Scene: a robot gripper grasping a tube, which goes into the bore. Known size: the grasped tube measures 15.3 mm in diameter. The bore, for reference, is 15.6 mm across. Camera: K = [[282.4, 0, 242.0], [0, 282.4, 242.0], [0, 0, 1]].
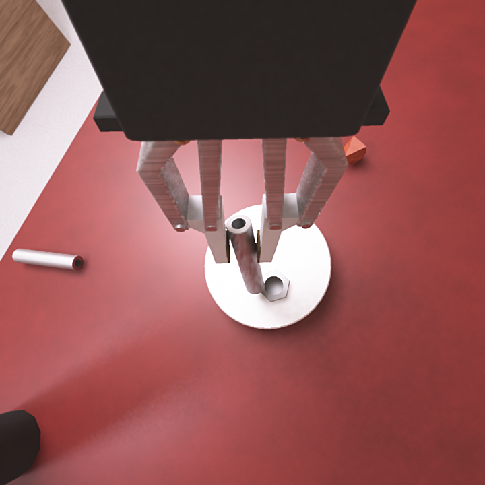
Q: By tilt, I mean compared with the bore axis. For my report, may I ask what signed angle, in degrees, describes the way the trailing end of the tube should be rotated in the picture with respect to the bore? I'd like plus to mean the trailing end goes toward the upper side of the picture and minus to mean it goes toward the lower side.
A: -22°

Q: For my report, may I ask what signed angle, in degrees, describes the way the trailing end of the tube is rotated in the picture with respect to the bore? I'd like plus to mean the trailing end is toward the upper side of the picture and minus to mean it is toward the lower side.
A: +22°

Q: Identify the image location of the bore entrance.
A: (273, 285)

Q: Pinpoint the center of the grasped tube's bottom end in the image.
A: (254, 285)

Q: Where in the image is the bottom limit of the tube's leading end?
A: (254, 294)

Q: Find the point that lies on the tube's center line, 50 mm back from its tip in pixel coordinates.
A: (245, 248)

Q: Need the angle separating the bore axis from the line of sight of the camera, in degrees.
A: 8°

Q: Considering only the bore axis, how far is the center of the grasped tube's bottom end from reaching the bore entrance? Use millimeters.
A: Can't tell exactly from nearly end-on: about 0 to 22 mm. A look from the side would settle it.

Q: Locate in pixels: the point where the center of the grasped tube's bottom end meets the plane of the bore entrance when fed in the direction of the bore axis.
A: (256, 287)
